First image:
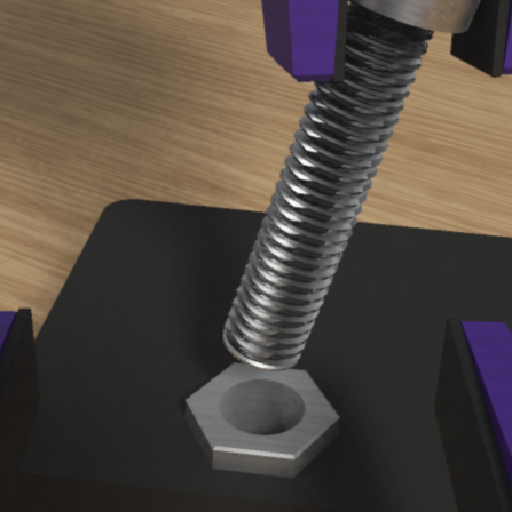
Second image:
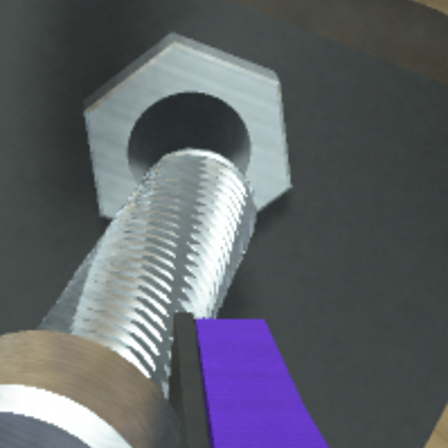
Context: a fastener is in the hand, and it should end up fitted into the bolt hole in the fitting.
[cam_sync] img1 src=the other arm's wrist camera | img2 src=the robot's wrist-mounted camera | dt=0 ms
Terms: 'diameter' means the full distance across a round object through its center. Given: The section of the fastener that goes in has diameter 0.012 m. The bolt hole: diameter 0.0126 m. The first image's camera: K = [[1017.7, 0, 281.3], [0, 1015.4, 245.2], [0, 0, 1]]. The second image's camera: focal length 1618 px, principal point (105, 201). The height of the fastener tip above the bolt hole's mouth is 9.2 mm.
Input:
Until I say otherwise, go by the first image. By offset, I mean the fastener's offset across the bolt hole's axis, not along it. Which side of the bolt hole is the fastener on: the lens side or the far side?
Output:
the far side
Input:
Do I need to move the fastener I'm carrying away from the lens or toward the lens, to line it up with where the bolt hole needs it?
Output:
I need to move it toward the lens.
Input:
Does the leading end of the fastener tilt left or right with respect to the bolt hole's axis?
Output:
left
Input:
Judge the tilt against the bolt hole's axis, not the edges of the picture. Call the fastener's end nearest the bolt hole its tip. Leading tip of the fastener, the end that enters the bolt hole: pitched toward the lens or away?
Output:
Toward the lens
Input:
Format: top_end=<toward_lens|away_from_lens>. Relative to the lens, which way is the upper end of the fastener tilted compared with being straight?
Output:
top_end=away_from_lens
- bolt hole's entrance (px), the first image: (262, 406)
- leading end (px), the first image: (260, 346)
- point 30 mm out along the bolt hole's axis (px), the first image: (273, 230)
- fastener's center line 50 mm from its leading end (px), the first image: (386, 24)
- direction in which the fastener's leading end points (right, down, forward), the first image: [-0.31, 0.83, 0.46]
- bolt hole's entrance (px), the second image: (189, 151)
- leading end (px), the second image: (197, 206)
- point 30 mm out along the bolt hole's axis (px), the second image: (215, 269)
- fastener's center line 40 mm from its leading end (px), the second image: (100, 378)
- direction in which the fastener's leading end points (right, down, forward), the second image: [0.23, -0.31, 0.92]
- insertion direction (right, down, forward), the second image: [-0.03, -0.36, 0.93]
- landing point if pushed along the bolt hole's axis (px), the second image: (190, 173)
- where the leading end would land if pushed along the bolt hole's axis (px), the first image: (257, 396)
